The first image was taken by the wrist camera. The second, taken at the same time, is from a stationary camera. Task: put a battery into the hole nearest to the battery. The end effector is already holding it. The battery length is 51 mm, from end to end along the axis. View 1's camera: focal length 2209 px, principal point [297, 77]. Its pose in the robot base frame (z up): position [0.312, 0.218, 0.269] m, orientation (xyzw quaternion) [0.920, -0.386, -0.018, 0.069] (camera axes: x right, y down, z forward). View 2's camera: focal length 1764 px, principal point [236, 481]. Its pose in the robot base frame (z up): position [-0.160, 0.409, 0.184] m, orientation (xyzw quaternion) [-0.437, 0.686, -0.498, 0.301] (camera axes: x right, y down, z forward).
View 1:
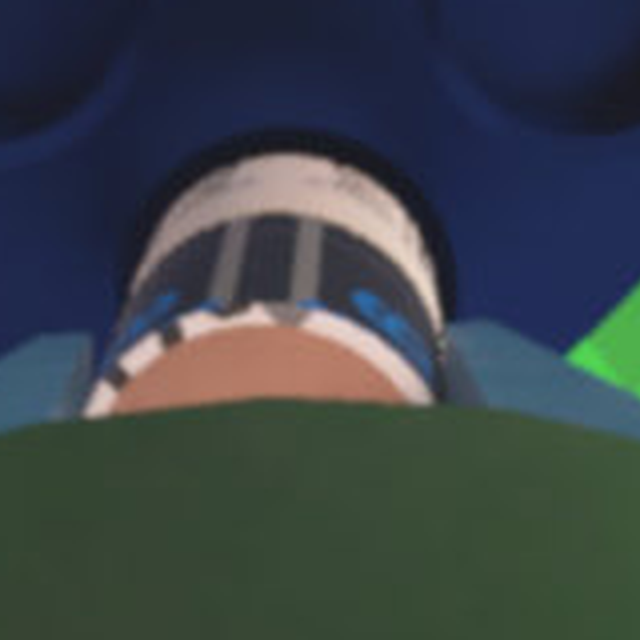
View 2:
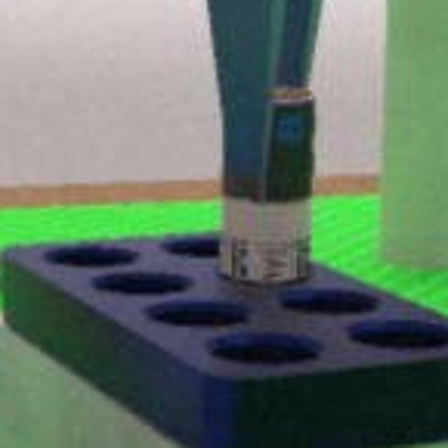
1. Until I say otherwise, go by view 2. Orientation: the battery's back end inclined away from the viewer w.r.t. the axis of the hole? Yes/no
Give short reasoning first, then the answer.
If it were straight, the battery would be seen about 78° from end-on
It's seen about 75° from end-on
Its back end leans 78 - 75 = 3° toward the viewer, so its tip points away from the viewer
So: no
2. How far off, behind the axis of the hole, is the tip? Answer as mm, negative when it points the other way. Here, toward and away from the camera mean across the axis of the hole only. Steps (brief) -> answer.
View 2: tip at [264, 270], hole at [264, 273]
View 1: tip at [287, 299], hole at [287, 295]
Let g be the gap along the axis, d the offset away from view 2's camera, and s the offset to the right in view 2
s ≈ 0.2 mm
In view 2 it looks 0.7 mm out along the axis: 0.98 g + 0.21 d = 0.7
In view 1 it looks 0.0 mm across the axis (right is positive): 0.97 d + 0.25 s = 0.0
Solving: g = 0.7 mm, d = -0.1 mm
So: -0.1
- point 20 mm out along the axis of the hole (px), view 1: [291, 355]
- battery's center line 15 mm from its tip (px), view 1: [281, 347]
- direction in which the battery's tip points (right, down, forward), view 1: [0.03, -0.16, 0.99]
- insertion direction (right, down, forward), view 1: [-0.02, -0.14, 0.99]
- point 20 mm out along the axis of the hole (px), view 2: [266, 202]
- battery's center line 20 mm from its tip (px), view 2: [267, 200]
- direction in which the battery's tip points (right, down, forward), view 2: [-0.02, 0.93, 0.37]
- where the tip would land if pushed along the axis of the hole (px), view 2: [264, 273]
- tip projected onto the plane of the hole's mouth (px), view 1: [287, 297]
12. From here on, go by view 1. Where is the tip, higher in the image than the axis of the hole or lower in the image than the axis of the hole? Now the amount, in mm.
0.2 mm lower
